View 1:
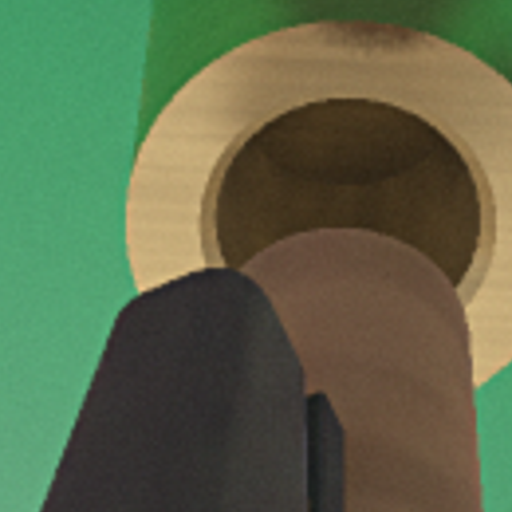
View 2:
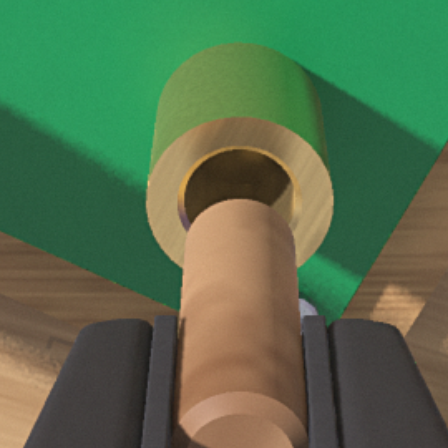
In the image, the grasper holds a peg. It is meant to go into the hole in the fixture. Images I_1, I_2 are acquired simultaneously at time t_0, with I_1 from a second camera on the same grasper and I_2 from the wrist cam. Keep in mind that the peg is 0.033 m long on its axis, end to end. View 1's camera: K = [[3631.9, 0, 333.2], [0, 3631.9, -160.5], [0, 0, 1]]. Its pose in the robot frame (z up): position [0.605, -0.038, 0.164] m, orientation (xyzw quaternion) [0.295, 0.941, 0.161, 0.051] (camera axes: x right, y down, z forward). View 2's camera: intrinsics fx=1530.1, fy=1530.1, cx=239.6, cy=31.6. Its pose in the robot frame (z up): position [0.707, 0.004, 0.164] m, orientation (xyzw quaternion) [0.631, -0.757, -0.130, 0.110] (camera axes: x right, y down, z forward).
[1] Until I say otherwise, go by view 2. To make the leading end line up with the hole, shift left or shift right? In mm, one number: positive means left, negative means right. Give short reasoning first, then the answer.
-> Leading end at (240, 243), hole at (239, 203)
Gap along the axis ≈ 9.1 mm
Pushed straight in, it lands at (239, 199)
Its miss has a component of 0.1 px right
Scale that way ≈ 10.25 px/mm
Offset = 0.1 / 10.25 = 0.0 mm
Answer: 0.0

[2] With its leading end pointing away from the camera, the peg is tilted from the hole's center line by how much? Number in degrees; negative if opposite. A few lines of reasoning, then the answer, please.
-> Leading end at (240, 243)
30 mm back along its center line: (240, 433)
If it were straight, that would be at (240, 433)
The difference has a component of 0.0 px towards the camera
At about 11.63 px/mm, that's 0.0 / 11.63 = 0.0 mm
Its rear end leans asin(0.0 / 30) = 0° that way
Answer: 0

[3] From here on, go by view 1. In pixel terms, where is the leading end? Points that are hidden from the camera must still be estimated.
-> (339, 332)

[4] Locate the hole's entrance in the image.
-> (348, 226)

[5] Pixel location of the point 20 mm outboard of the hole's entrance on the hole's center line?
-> (349, 468)

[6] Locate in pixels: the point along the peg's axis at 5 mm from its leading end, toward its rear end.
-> (339, 394)

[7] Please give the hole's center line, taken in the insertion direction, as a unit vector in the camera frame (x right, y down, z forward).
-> [0.00, -0.33, 0.94]

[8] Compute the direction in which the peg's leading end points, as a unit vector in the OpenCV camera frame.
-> [0.00, -0.34, 0.94]

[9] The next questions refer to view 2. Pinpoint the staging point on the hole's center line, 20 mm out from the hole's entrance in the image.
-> (240, 306)

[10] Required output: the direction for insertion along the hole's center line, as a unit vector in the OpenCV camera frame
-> [0.00, -0.34, 0.94]

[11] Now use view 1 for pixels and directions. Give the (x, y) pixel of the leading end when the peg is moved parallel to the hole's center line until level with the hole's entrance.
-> (339, 230)
